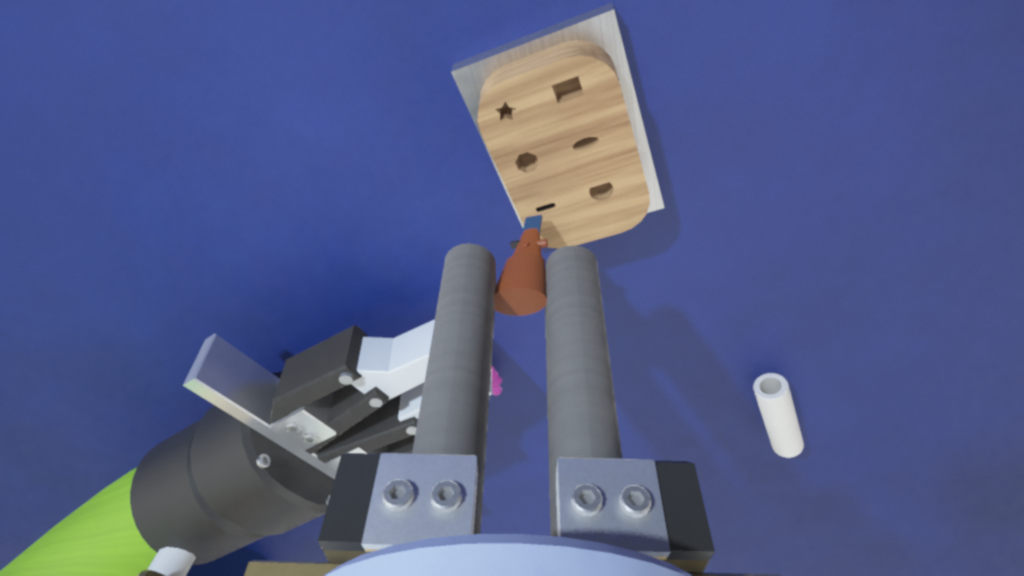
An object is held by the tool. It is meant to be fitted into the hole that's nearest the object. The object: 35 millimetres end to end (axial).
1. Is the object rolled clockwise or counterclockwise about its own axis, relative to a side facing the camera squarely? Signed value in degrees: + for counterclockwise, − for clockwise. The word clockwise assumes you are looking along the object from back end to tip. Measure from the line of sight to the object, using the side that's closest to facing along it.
25.1
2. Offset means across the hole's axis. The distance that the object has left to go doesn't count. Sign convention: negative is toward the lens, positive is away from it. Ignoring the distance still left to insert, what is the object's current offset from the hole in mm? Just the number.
1.3
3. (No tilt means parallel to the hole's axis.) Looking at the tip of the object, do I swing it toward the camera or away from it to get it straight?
Away
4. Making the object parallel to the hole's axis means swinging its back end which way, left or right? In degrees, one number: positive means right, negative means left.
6.8
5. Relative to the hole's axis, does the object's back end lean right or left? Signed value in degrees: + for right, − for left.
-6.8
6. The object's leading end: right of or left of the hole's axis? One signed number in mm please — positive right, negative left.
-3.5
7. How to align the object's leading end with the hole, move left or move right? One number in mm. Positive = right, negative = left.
3.5
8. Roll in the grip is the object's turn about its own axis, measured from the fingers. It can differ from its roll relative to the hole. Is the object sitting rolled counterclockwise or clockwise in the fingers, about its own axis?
counterclockwise
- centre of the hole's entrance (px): (545, 207)
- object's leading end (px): (534, 217)
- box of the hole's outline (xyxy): [535, 202, 555, 211]
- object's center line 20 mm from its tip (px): (525, 261)
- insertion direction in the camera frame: [0.02, -0.68, 0.74]
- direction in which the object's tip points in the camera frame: [0.14, -0.70, 0.70]
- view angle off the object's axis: 38.1°
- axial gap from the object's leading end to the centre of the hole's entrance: 3.0 mm
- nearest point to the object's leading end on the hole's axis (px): (545, 213)
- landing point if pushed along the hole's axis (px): (533, 211)
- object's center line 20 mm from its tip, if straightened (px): (534, 260)
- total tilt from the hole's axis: 7.1°
